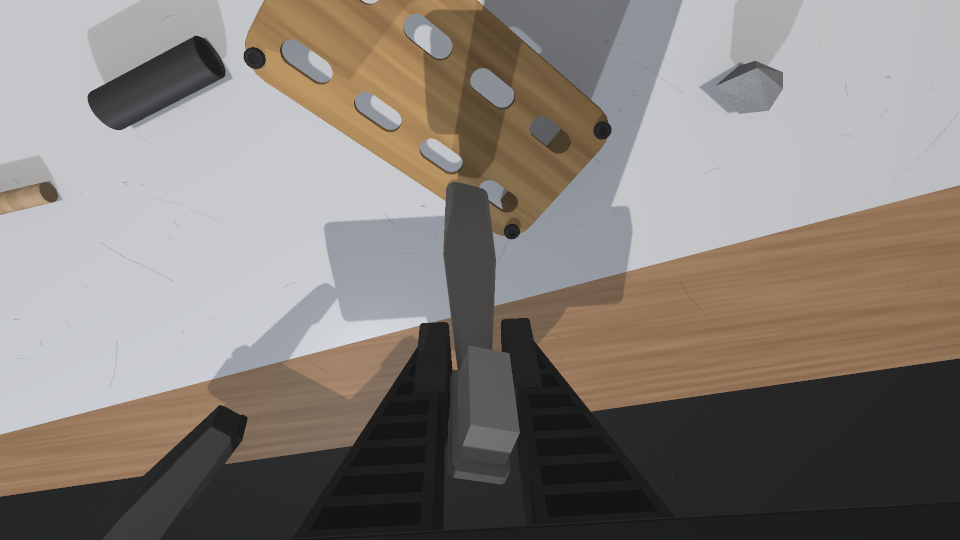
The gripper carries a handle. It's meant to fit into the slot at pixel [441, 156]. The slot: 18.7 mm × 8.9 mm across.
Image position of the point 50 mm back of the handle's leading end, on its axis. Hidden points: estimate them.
(469, 251)
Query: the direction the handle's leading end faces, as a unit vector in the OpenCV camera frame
[-0.04, -0.53, 0.85]
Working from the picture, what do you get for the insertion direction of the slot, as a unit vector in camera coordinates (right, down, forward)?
[-0.08, -0.54, 0.83]
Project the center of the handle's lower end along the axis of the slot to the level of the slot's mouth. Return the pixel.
(466, 185)
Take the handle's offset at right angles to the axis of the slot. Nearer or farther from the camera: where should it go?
nearer
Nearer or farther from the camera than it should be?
farther
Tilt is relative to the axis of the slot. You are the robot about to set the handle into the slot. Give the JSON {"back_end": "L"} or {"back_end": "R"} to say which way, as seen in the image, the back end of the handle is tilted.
{"back_end": "L"}
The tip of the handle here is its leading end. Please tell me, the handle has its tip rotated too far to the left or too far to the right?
Too far to the right.
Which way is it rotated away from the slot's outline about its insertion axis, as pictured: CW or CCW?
CCW
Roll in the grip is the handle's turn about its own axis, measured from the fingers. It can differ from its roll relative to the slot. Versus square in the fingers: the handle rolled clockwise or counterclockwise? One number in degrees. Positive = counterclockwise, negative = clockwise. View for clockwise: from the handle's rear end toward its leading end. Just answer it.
-17.4
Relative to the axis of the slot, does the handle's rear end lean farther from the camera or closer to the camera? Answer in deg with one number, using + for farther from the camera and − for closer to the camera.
-1.2
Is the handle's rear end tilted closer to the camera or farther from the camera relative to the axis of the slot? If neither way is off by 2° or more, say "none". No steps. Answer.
none
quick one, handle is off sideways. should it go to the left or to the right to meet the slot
to the left
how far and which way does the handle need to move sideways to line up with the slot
8.7 mm left
